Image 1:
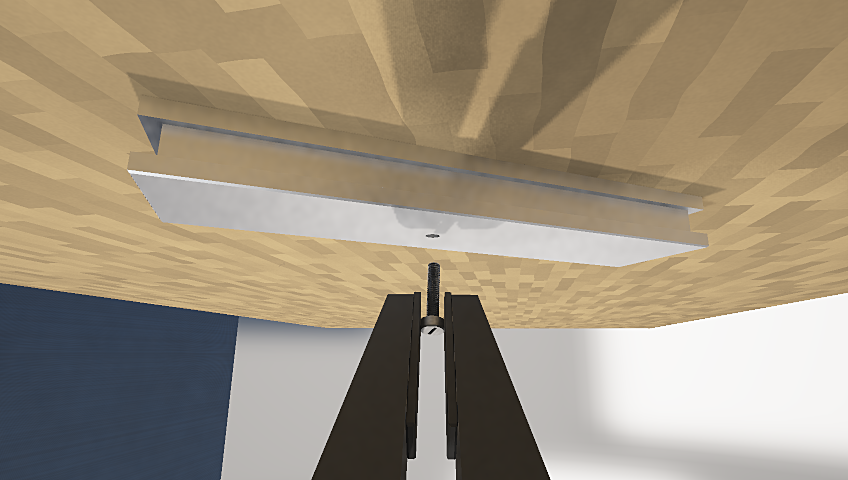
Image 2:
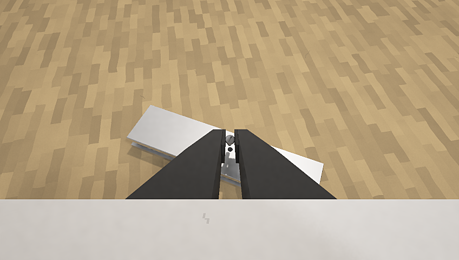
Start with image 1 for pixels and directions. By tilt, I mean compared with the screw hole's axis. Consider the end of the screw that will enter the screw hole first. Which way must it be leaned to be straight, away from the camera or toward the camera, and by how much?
Toward the camera, 21°
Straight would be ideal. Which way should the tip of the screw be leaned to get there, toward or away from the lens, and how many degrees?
Toward the lens, 21°
